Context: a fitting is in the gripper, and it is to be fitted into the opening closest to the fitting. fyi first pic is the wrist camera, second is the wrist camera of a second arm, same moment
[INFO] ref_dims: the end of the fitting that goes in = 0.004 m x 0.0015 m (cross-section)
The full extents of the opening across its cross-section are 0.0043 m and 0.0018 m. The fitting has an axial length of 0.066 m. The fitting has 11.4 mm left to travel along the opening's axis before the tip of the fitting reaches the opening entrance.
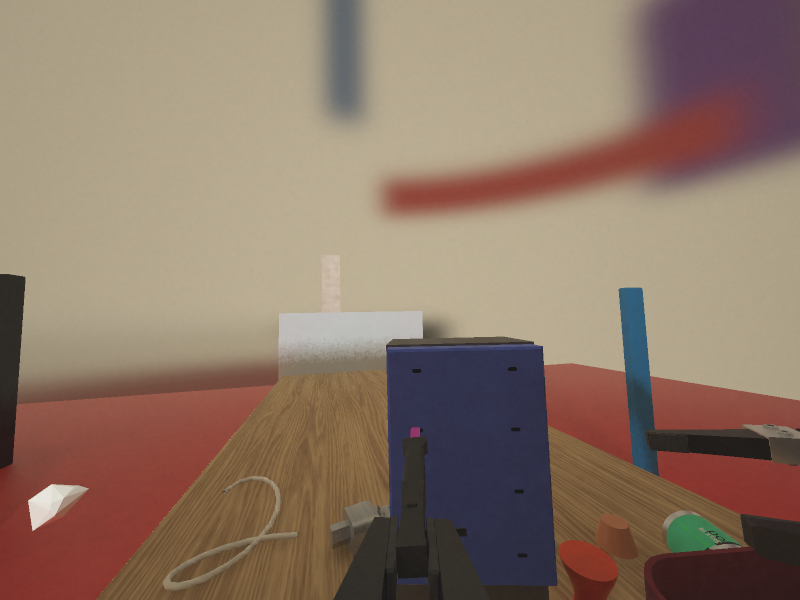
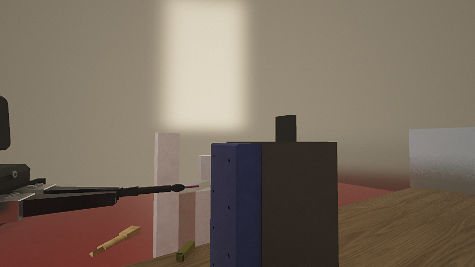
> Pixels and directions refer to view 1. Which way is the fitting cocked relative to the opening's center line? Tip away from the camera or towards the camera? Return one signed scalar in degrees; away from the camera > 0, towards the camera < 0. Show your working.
If it were straight, the fitting would be seen about 20° from end-on
It's seen about 22° from end-on
Its rear end leans 22 - 20 = 2° away from the camera, so its tip points towards the camera
Answer: -2
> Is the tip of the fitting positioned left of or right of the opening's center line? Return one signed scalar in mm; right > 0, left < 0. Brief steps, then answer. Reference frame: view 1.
Tip at [415, 429], opening at [418, 430]
Gap along the axis ≈ 11.4 mm
Pushed straight in, it lands at [415, 420]
Its miss has a component of 2.8 px left
Scale that way ≈ 2.15 px/mm
Offset = 2.8 / 2.15 = 1.3 mm
Answer: -1.3
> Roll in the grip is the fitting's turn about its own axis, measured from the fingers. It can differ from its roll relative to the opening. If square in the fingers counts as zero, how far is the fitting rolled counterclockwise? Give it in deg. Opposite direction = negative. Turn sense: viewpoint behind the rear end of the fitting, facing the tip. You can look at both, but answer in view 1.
6
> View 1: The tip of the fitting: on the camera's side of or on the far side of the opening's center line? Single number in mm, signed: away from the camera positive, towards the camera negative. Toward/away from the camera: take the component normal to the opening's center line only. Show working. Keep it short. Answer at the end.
View 1: tip at [415, 429], opening at [418, 430]
View 2: tip at [198, 186], opening at [213, 191]
Let g be the gap along the axis, d the offset away from view 1's camera, and s the offset to the right in view 1
s ≈ -1.3 mm
In view 1 it looks -0.5 mm out along the axis: 0.34 g + 0.94 d + 0.01 s = -0.5
In view 2 it looks 11.2 mm out along the axis: 0.98 g + 0.04 d - 0.19 s = 11.2
Solving: g = 11.4 mm, d = -4.6 mm
Answer: -4.6
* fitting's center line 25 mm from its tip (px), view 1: [414, 458]
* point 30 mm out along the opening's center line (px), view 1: [420, 461]
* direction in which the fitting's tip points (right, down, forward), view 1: [0.06, 0.04, 1.00]
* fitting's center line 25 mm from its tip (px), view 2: [164, 188]
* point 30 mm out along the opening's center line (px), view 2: [173, 194]
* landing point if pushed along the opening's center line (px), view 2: [213, 185]
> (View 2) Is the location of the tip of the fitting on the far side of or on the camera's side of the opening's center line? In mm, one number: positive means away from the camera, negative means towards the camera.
0.4
